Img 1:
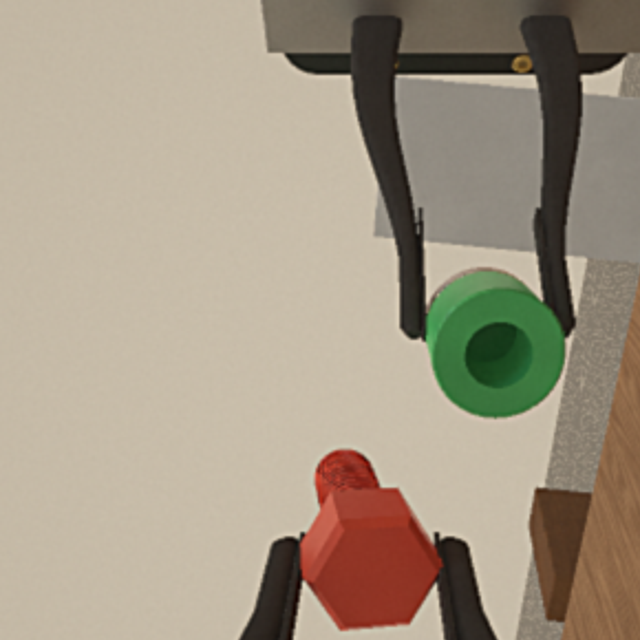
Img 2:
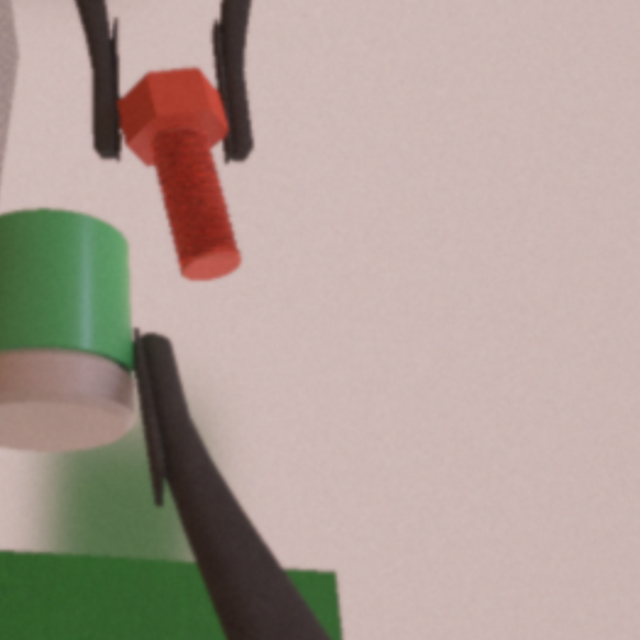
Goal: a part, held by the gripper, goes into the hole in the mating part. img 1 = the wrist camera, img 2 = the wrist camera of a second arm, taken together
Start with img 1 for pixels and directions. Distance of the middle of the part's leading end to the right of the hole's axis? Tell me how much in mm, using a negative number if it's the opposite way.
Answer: -28.1
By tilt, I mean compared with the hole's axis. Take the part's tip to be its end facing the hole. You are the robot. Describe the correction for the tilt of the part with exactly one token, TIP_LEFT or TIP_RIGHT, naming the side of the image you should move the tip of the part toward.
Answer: TIP_RIGHT
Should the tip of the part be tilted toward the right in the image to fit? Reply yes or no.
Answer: yes
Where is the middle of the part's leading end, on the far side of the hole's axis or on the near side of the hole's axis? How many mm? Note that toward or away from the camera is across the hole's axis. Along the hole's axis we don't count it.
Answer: 14.0 mm to the far side
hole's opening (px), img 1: [498, 355]
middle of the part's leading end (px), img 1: [343, 475]
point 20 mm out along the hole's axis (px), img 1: [519, 391]
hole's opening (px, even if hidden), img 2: [46, 247]
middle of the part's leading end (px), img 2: [211, 268]
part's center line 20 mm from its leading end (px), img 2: [183, 159]
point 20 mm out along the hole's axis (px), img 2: [48, 123]
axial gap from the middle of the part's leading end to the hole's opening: 6.3 mm
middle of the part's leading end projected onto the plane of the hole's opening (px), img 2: [214, 306]
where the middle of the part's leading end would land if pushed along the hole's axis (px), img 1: [345, 461]
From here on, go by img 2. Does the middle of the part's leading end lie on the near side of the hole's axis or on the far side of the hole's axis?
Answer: far side
